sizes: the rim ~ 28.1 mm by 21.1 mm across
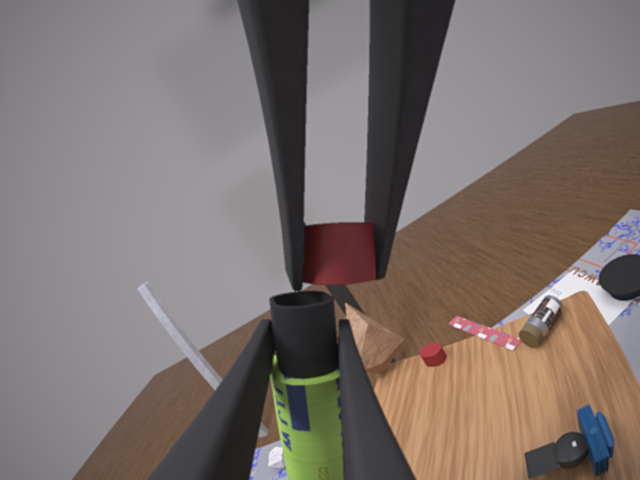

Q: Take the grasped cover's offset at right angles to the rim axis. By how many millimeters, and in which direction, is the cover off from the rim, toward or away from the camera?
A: 15 mm away from the camera
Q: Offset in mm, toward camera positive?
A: -15 mm
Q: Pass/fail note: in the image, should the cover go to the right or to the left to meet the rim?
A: To the left
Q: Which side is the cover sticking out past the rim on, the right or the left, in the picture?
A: right
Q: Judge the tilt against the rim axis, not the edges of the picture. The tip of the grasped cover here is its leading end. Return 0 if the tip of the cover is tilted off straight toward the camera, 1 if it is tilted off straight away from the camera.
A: 0
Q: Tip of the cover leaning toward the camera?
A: Yes
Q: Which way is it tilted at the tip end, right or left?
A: left
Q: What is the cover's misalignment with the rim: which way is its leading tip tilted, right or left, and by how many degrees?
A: Left, 2 degrees
